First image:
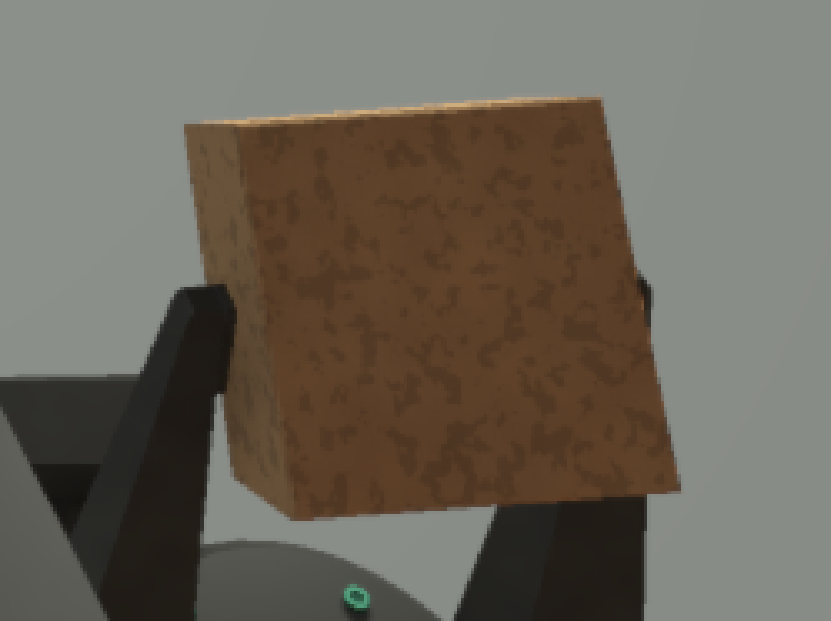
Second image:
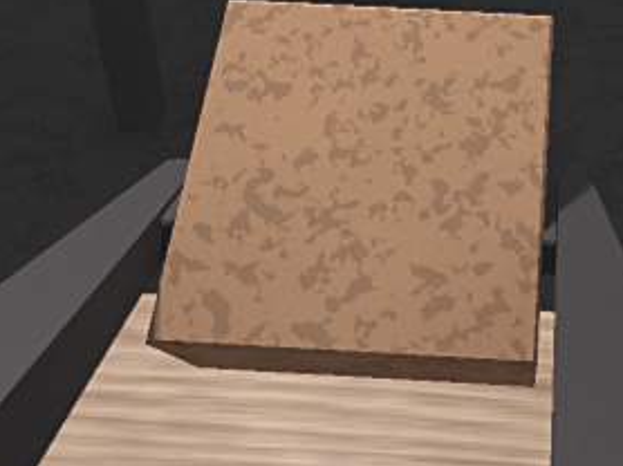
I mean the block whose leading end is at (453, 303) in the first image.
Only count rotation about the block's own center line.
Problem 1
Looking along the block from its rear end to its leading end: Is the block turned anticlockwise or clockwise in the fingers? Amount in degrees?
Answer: 0°
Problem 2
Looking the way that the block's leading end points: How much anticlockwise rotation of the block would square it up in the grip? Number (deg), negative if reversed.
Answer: 0
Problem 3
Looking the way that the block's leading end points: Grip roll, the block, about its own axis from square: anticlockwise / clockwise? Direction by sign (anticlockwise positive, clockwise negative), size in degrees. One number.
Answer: 0
